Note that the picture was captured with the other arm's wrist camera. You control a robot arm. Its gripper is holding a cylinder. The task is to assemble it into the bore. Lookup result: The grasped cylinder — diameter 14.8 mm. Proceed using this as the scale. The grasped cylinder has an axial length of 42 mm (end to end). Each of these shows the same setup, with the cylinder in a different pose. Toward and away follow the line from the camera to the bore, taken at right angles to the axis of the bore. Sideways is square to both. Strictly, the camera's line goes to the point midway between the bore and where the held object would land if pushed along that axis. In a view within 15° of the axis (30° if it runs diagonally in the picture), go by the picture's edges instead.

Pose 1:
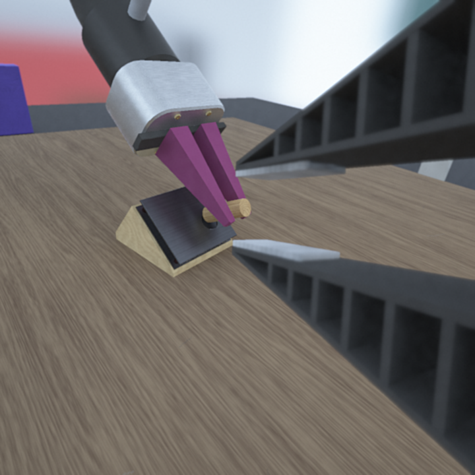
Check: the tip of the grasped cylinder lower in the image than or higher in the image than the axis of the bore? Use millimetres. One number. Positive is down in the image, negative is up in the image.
-5
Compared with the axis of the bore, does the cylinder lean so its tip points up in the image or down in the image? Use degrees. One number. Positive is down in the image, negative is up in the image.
-24
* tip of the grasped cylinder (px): (208, 214)
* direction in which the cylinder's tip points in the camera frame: [-0.76, 0.08, 0.64]

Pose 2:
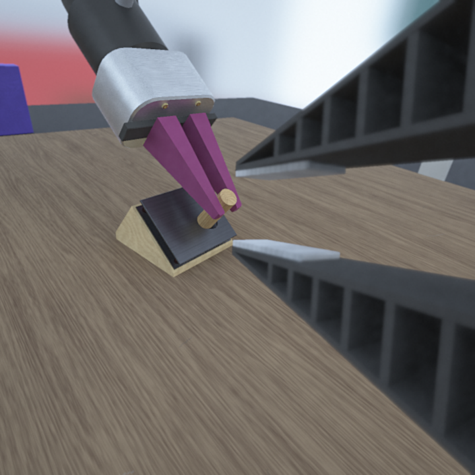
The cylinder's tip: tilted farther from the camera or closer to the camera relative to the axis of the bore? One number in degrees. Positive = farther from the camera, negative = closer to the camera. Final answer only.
2
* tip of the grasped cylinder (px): (205, 221)
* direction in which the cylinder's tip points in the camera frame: [-0.52, 0.42, 0.75]

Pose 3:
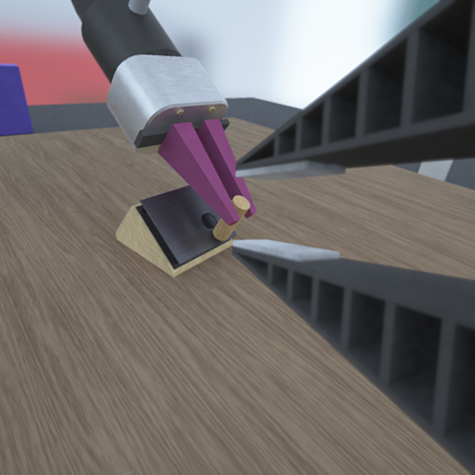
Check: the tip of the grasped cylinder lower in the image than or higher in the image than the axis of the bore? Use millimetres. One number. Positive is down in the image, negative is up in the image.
15
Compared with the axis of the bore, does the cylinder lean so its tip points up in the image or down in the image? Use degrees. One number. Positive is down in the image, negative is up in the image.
11
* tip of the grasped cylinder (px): (220, 233)
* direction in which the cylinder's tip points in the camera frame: [-0.43, 0.59, 0.68]

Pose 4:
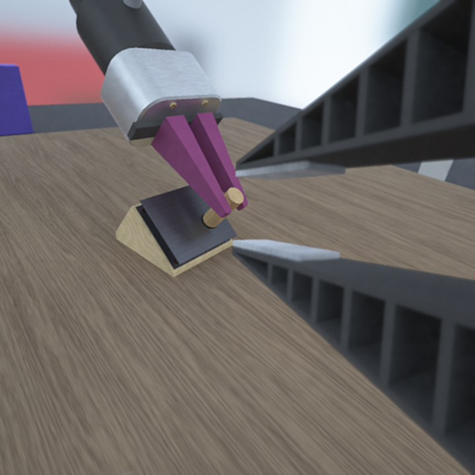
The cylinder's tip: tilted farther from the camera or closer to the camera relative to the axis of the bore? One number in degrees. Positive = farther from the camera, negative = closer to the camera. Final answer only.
0
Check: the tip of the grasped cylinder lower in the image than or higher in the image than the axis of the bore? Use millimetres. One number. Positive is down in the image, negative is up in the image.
0
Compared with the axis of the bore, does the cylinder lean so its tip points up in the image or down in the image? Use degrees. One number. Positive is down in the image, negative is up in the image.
0
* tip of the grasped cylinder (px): (210, 220)
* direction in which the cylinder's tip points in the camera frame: [-0.54, 0.43, 0.72]

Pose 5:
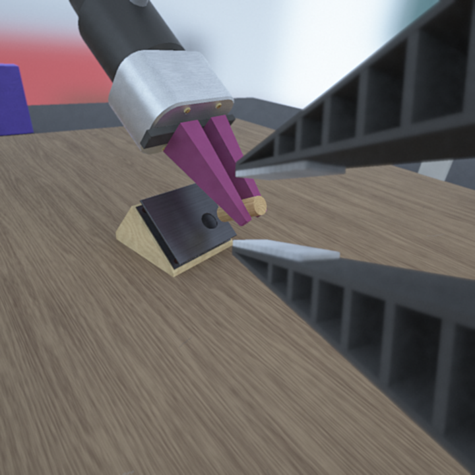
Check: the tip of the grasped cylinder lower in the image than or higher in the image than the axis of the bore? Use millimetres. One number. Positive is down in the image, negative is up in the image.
4
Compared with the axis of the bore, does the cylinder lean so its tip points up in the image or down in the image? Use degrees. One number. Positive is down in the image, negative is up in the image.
-20
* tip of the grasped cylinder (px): (223, 213)
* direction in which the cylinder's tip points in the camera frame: [-0.70, 0.09, 0.71]

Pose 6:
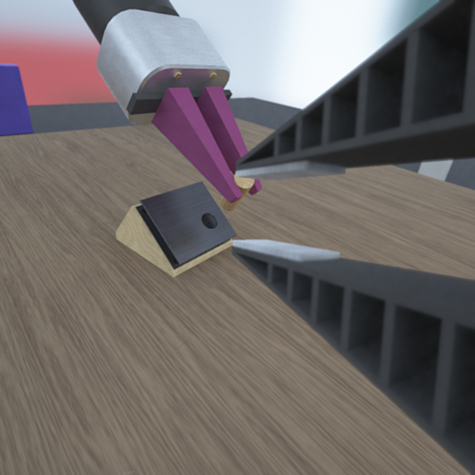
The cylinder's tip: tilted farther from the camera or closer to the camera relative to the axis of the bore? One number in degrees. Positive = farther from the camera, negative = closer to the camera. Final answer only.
18
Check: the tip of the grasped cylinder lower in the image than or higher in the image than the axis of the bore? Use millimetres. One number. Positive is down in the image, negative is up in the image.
0
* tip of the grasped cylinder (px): (228, 203)
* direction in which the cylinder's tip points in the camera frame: [-0.29, 0.31, 0.90]

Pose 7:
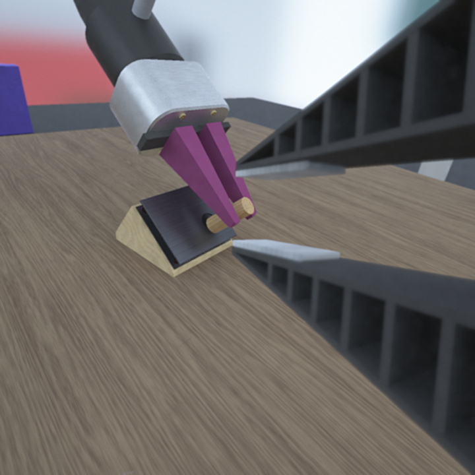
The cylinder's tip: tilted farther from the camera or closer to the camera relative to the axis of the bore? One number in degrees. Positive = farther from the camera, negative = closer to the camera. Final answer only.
-8
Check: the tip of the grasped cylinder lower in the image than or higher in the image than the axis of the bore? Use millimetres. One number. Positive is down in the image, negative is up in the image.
5
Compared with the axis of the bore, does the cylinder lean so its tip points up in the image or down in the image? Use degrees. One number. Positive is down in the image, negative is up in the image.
-11
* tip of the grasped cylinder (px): (212, 225)
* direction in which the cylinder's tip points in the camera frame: [-0.72, 0.36, 0.60]

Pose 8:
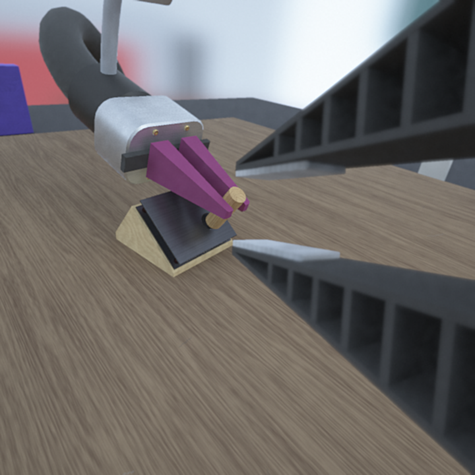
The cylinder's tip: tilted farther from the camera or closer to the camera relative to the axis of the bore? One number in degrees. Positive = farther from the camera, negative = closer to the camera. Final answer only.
0
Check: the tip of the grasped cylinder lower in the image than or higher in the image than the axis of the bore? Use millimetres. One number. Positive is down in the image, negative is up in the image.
3
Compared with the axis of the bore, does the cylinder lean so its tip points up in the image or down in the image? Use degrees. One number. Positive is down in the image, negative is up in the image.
3
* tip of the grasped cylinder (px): (213, 221)
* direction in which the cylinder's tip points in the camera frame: [-0.50, 0.47, 0.72]
